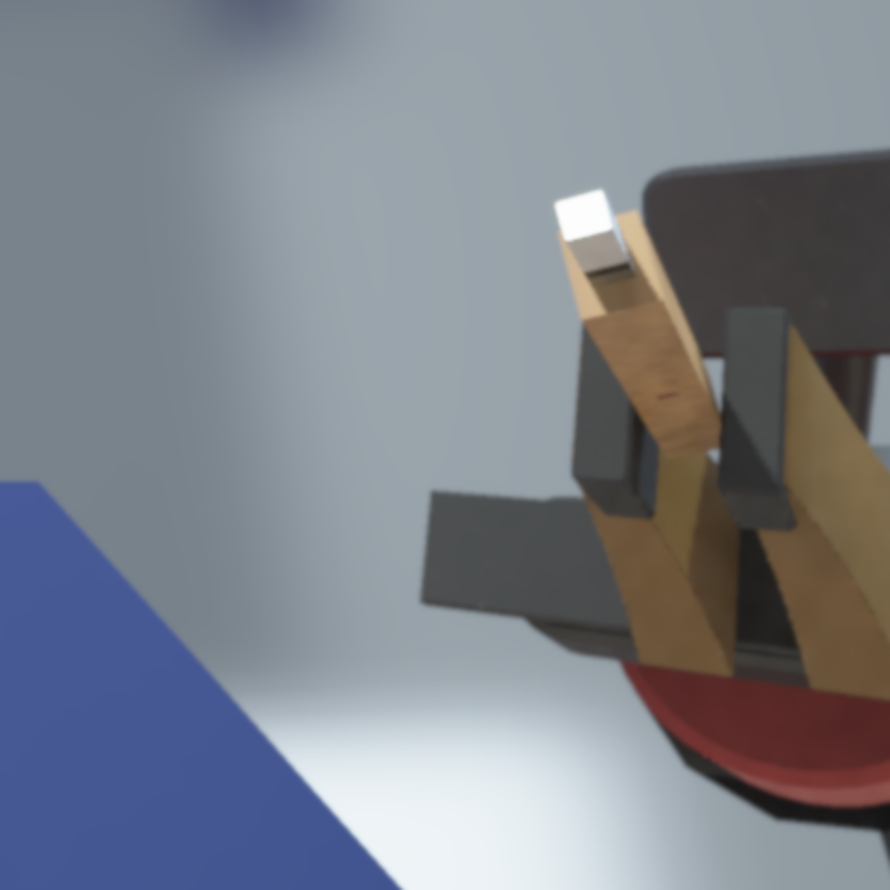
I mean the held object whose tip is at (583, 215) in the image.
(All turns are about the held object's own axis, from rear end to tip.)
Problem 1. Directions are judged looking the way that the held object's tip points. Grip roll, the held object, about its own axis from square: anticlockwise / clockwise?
clockwise
